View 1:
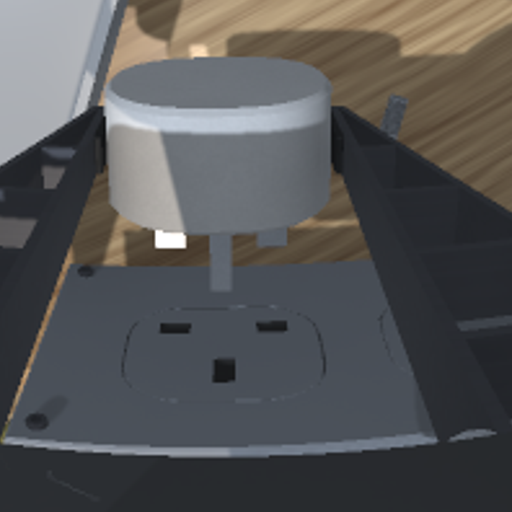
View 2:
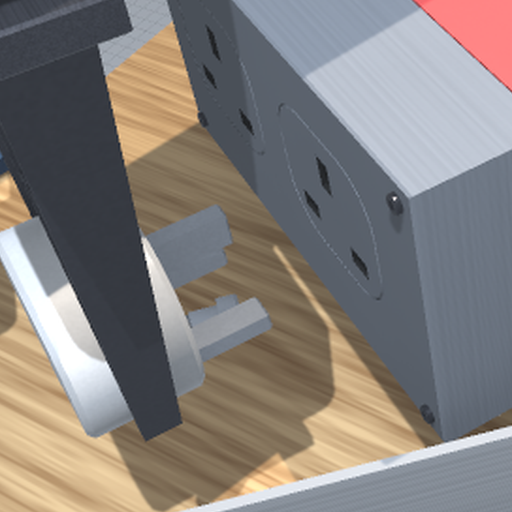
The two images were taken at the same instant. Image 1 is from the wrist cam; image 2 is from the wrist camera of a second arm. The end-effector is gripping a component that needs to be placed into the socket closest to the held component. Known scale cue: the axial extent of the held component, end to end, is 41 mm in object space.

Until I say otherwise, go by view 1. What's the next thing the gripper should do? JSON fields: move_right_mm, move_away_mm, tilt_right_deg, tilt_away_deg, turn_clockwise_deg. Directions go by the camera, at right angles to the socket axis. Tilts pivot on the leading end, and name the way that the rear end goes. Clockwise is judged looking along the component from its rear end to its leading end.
{"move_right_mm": 0.2, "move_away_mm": -0.2, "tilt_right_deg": 0, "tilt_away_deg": 0, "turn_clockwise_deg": 0}
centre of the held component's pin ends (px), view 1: (221, 265)
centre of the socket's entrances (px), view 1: (223, 350)
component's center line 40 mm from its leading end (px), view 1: (217, 85)
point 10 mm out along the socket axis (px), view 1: (223, 314)
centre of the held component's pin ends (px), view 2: (233, 248)
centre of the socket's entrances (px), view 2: (329, 202)
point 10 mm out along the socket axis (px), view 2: (286, 222)
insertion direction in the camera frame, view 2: [0.84, -0.41, 0.36]
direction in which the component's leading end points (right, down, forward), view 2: [0.84, -0.41, 0.36]
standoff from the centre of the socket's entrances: 0.0223 m
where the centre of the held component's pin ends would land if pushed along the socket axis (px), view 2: (329, 203)
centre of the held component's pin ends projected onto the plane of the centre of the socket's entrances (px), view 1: (222, 350)
